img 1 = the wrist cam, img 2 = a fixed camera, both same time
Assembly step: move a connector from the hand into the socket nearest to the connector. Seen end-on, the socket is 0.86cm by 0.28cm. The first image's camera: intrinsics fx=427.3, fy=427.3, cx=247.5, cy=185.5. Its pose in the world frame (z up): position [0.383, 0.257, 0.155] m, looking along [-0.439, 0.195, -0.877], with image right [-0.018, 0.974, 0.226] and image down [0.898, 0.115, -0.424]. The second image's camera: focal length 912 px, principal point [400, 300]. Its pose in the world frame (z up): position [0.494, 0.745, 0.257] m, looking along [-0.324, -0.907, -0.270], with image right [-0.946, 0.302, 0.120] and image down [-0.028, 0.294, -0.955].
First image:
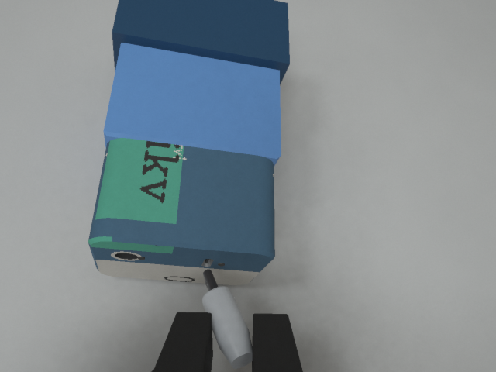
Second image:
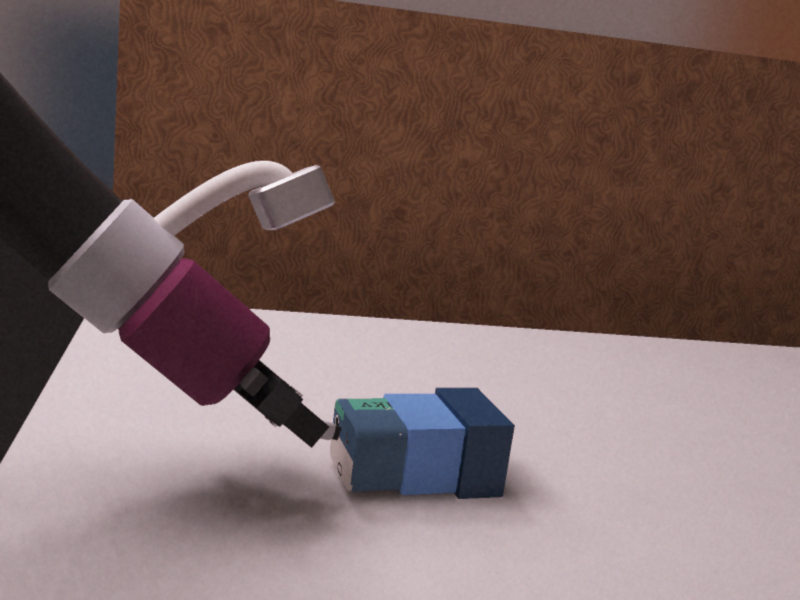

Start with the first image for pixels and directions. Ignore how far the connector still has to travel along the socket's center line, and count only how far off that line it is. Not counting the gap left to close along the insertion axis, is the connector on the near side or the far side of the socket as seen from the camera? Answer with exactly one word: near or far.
near
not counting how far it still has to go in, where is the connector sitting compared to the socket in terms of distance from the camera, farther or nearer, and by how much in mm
nearer, 3 mm
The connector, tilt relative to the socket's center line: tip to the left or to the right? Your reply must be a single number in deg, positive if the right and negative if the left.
-22
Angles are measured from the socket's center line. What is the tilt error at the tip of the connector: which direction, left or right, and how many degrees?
Left, 22°
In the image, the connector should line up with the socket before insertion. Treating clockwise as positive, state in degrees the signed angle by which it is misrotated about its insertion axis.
-13°
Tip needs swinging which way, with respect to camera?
Toward the camera.
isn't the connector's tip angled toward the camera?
no
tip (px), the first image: [208, 276]
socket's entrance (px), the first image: [207, 262]
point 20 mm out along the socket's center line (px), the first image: [203, 333]
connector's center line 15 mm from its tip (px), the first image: [227, 322]
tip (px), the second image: [338, 433]
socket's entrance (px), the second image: [346, 438]
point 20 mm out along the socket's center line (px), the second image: [313, 439]
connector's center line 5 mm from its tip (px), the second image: [332, 432]
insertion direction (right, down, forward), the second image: [0.95, 0.03, 0.32]
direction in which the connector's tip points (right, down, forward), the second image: [0.68, 0.28, 0.68]
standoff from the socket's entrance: 5 mm
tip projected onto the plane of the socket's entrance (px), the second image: [347, 433]
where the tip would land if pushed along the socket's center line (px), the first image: [209, 259]
